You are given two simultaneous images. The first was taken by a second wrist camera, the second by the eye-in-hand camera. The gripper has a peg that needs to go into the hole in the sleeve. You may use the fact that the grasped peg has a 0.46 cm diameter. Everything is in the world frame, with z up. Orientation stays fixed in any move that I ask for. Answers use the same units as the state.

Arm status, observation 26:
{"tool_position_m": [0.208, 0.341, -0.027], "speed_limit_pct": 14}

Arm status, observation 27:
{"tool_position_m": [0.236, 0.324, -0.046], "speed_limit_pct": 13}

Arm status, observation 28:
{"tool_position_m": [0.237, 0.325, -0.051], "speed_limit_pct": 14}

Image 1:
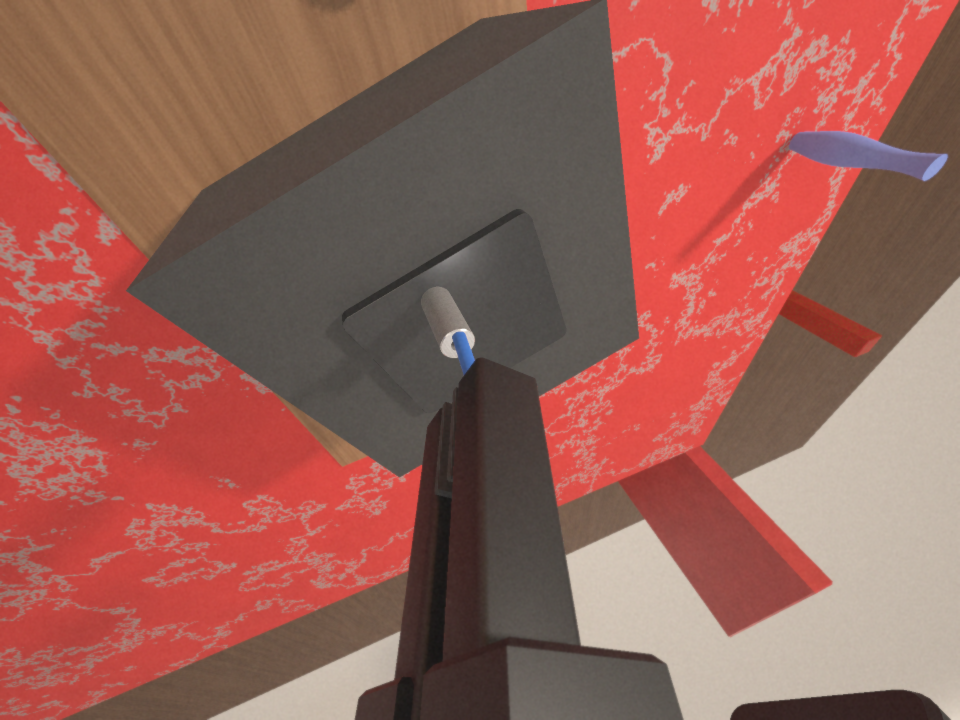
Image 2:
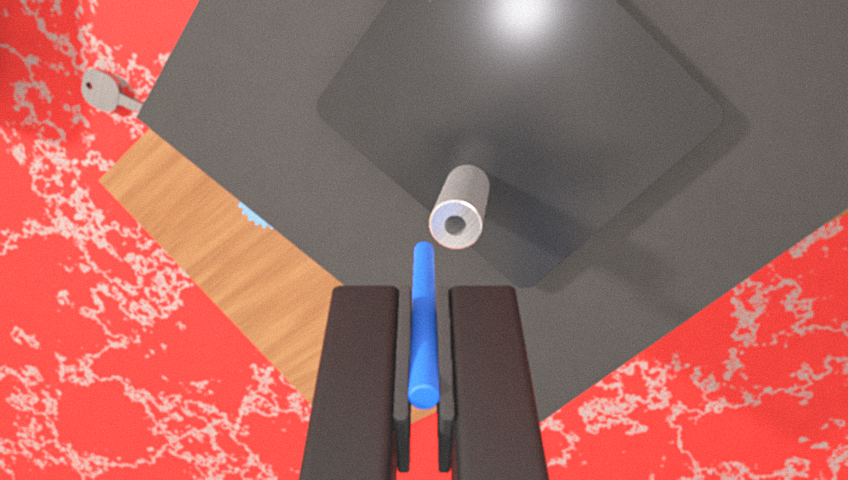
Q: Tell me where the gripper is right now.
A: [0.237, 0.325, -0.051]
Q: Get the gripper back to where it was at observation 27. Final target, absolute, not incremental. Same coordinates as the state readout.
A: [0.236, 0.324, -0.046]
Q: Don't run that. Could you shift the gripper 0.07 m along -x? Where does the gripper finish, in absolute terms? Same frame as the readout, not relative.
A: [0.167, 0.325, -0.051]
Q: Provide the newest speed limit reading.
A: 14%
